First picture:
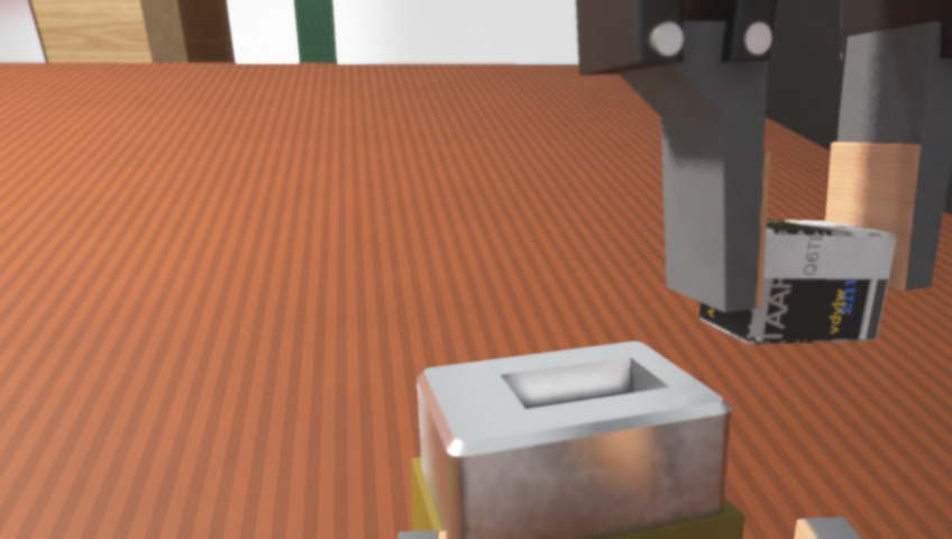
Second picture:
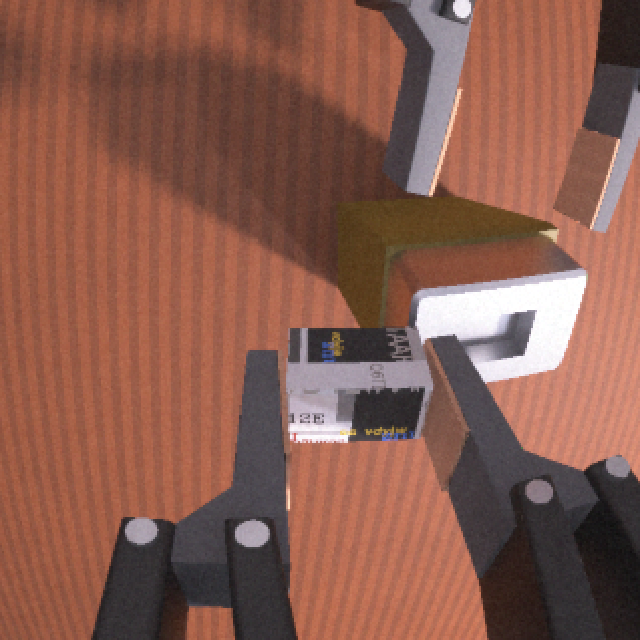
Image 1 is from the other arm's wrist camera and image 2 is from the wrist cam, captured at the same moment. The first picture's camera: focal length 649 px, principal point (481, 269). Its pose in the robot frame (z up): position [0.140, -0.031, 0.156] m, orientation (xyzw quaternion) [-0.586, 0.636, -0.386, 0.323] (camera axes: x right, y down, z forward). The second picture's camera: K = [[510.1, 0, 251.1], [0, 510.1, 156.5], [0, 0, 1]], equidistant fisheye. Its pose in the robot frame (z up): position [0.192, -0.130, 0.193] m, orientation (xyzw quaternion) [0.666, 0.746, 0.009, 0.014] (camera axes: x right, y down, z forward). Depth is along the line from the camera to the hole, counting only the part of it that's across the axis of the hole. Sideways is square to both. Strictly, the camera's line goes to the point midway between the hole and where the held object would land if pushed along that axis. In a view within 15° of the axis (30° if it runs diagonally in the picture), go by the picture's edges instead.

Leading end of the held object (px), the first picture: (784, 331)
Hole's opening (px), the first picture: (582, 380)
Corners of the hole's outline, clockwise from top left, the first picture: (499, 374), (630, 356), (670, 387), (525, 409)
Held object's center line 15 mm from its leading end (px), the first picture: (797, 255)
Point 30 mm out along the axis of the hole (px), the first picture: (583, 229)
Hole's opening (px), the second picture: (485, 340)
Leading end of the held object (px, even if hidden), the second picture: (351, 352)
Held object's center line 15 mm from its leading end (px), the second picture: (355, 398)
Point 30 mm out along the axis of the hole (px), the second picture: (531, 418)
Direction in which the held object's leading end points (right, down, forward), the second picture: [0.10, -0.32, 0.94]
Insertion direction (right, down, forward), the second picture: [0.00, -0.31, 0.95]
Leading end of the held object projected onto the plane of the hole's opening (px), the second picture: (345, 330)
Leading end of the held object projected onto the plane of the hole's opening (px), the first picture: (780, 371)
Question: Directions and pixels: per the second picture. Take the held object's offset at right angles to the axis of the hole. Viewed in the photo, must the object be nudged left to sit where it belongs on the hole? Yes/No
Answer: No
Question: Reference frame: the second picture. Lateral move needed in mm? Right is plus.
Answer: 31.0 mm
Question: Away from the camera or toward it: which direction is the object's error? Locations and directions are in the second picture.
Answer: Toward the camera.
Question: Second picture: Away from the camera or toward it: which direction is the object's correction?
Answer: Away from the camera.
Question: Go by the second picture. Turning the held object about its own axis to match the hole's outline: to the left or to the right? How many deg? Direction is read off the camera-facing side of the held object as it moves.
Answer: 0°
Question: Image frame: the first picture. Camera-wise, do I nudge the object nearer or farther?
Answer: nearer
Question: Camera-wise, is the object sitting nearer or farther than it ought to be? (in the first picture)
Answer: farther
